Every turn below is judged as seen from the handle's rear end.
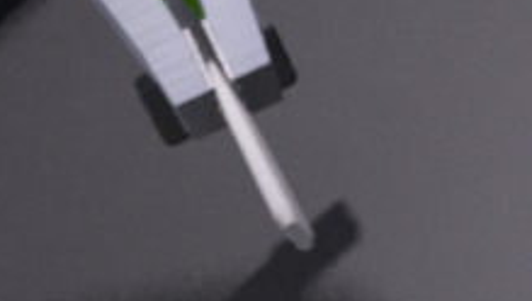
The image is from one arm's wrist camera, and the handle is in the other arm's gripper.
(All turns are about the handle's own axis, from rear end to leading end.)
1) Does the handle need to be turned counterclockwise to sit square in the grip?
Yes

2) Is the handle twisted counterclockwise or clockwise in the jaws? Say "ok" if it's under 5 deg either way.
Clockwise
